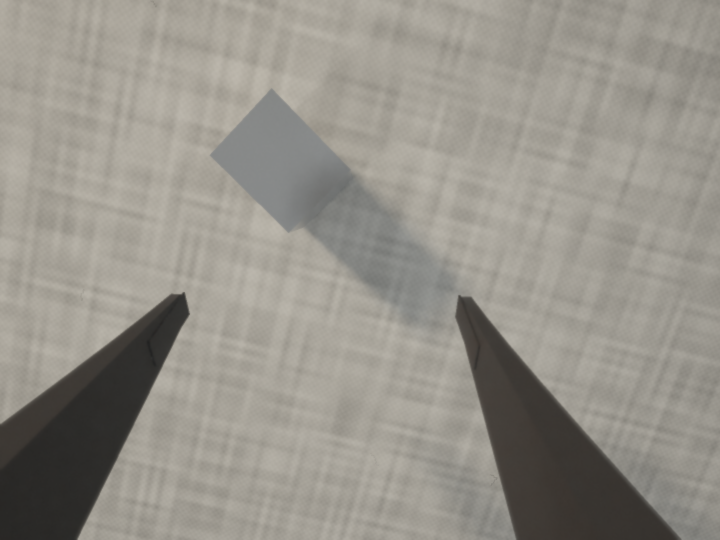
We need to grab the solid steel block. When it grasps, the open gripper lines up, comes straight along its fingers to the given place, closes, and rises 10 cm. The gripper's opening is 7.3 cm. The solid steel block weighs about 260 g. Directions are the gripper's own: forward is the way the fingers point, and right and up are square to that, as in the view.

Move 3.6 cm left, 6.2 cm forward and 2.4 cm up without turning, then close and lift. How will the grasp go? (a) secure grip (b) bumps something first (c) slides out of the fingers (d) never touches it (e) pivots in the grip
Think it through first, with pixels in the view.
Open fingertips: (142, 156) and (336, 158)
Their height above the table: 0.8 cm
Way in: a finger hits the solid steel block at (331, 188).
Answer: b
